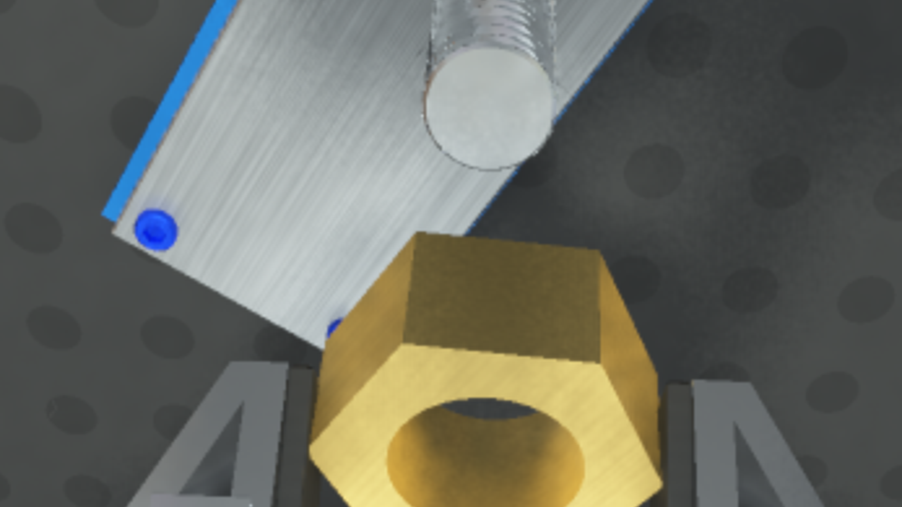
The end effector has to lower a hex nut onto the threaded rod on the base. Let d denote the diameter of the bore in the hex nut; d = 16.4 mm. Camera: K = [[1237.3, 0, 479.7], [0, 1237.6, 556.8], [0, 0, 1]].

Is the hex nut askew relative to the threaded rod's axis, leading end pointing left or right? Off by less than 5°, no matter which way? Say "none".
none
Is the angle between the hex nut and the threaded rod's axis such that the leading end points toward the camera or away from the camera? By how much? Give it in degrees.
6° toward
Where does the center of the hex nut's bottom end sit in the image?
(492, 355)
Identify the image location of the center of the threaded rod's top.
(489, 110)
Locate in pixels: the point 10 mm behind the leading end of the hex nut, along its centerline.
(487, 437)
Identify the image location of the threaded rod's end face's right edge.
(552, 113)
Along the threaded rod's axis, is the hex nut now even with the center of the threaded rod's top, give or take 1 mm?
no
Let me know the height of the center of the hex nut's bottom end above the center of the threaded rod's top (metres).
0.0453
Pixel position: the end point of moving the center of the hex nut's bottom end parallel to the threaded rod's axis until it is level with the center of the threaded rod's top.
(500, 114)
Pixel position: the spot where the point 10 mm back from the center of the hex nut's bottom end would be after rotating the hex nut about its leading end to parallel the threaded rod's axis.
(489, 428)
